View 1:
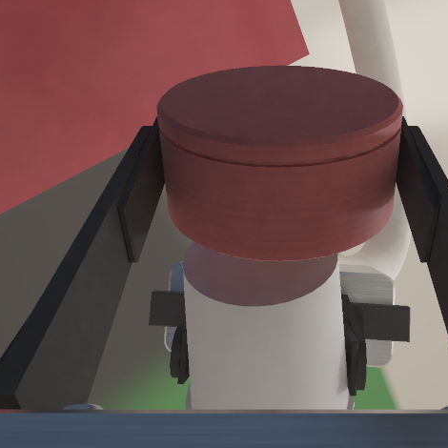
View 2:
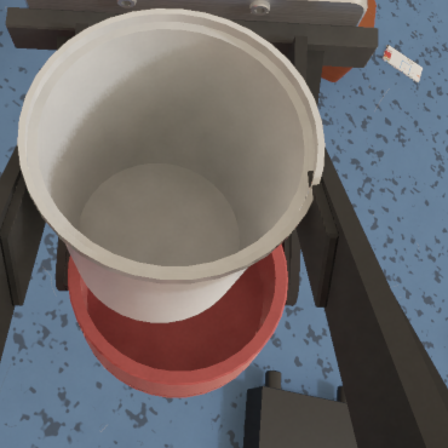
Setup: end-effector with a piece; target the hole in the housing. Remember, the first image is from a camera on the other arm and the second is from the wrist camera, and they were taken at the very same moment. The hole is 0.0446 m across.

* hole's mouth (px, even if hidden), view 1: x=280, y=196
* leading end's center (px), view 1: x=260, y=254
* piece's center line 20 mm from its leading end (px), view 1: x=265, y=321
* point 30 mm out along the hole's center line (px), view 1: x=281, y=301
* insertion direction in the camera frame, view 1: [0.00, -0.91, -0.42]
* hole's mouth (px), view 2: x=177, y=271
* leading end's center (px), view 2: x=158, y=237
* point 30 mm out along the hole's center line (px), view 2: x=183, y=224
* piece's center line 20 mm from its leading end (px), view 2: x=163, y=200
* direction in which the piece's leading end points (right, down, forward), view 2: [-0.04, 0.40, 0.92]
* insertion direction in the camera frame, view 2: [-0.01, 0.40, 0.92]
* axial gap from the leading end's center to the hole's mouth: 13.9 mm
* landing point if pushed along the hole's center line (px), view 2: x=157, y=258
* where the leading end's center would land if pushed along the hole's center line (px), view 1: x=259, y=202
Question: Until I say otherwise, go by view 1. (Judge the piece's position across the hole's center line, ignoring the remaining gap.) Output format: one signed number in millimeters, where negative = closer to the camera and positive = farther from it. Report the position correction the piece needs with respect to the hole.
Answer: 2.6
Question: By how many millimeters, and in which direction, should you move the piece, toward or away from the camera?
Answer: 2.6 mm away from the camera
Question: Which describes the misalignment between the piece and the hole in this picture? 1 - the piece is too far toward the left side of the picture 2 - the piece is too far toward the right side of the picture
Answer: 1
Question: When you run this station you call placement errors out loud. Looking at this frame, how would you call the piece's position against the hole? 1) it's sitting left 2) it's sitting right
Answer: 1
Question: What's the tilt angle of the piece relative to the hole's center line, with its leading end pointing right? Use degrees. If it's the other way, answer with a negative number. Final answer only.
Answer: -2
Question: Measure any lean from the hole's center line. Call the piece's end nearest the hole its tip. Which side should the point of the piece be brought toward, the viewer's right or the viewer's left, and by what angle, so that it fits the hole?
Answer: The viewer's right, 2°
